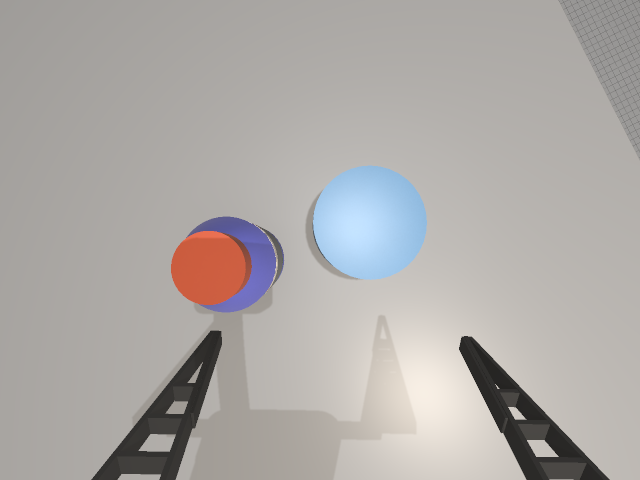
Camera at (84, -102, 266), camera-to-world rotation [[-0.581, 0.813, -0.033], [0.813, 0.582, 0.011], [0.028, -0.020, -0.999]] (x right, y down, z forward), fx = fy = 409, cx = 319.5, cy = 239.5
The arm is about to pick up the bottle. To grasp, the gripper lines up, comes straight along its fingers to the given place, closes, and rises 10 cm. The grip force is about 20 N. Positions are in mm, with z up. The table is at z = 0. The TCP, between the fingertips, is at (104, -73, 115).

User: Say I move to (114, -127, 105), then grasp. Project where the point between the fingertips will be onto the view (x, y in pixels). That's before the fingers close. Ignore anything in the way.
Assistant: (213, 275)

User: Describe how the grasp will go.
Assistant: It's held firmly, and lifts cleanly.

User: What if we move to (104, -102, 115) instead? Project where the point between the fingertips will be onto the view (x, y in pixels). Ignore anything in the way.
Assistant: (277, 293)

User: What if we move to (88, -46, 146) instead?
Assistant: (454, 370)

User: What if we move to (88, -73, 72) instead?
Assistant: (354, 290)

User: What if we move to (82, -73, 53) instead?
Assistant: (357, 277)
